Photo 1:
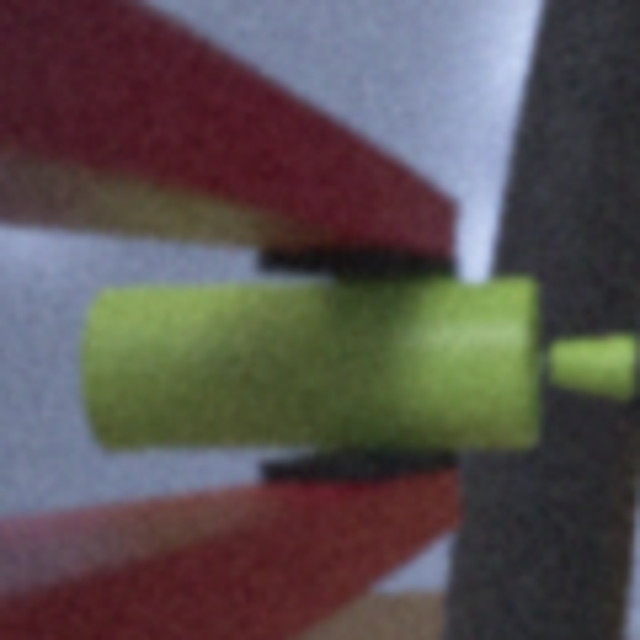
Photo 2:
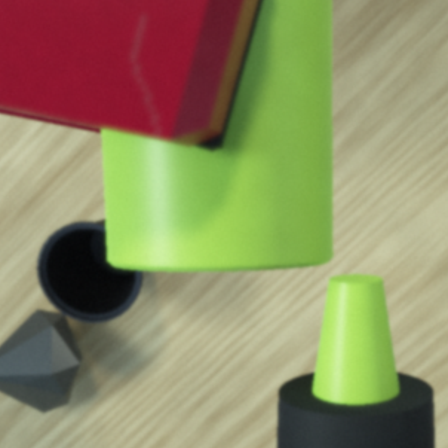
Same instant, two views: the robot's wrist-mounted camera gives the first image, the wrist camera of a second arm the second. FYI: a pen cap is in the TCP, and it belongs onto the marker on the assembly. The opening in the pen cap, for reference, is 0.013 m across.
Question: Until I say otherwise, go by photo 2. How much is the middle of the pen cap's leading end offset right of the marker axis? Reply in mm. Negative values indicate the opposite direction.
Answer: -9
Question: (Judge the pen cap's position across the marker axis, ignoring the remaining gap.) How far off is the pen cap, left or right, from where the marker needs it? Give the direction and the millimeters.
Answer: 9 mm left
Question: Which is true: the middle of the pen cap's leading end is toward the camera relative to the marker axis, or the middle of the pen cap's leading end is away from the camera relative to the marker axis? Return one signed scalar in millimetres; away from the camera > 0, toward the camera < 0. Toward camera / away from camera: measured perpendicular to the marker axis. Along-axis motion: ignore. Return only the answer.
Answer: 1
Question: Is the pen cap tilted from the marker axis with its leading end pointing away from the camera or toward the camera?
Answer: toward
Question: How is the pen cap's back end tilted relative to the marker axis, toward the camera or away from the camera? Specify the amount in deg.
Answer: away, 4°
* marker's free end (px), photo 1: (552, 363)
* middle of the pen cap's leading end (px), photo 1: (534, 363)
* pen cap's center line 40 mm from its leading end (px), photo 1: (127, 369)
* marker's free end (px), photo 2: (356, 278)
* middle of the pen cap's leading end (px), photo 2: (223, 262)
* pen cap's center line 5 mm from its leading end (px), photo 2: (221, 187)
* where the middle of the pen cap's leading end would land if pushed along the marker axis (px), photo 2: (223, 278)
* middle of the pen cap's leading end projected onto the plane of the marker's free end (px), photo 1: (546, 363)
